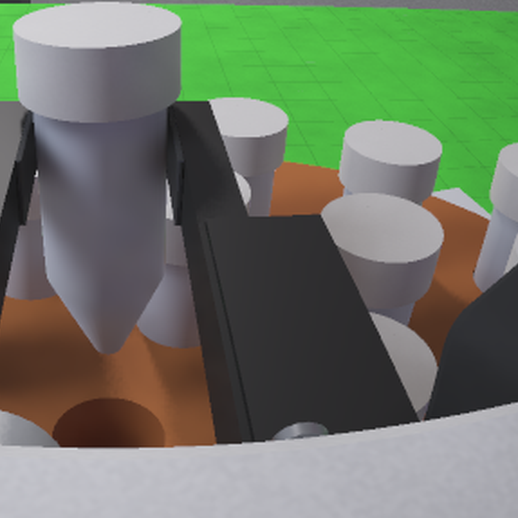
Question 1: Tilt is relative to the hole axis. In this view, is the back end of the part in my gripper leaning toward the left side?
Yes
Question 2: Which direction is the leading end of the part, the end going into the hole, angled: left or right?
right
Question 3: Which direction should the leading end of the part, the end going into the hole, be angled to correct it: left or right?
left
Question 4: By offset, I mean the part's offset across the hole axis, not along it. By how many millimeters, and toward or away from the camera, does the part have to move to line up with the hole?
15 mm toward the camera.
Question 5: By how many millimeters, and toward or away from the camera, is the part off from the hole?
15 mm away from the camera.
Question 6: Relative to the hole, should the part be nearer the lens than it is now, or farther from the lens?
Nearer
